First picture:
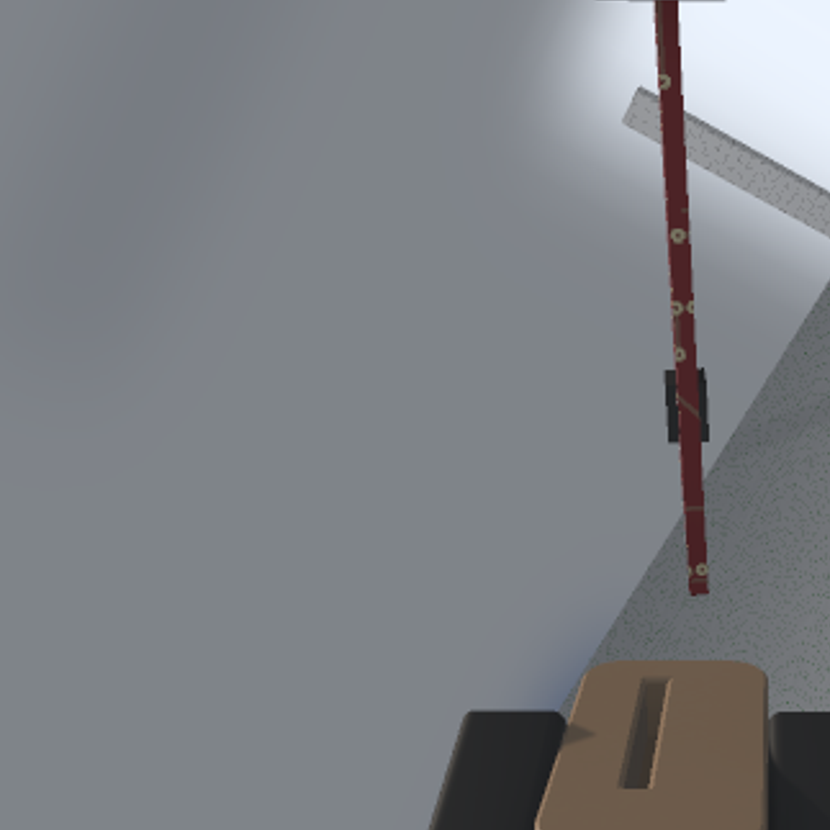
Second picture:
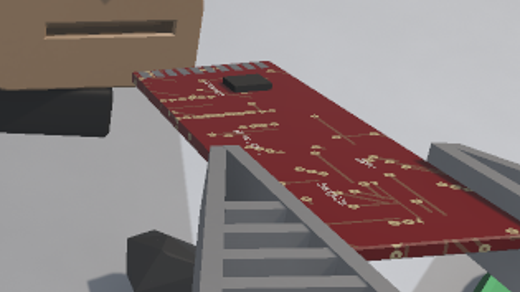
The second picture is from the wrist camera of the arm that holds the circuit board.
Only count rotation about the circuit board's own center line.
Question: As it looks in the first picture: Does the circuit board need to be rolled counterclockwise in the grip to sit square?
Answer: No
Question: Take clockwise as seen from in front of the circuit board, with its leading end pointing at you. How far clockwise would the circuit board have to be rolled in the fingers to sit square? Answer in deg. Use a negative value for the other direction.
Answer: -5
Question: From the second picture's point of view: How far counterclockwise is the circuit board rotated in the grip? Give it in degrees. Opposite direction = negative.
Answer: 5
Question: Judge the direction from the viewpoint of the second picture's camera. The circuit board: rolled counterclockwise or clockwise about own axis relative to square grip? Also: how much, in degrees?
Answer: Counterclockwise, 5 degrees
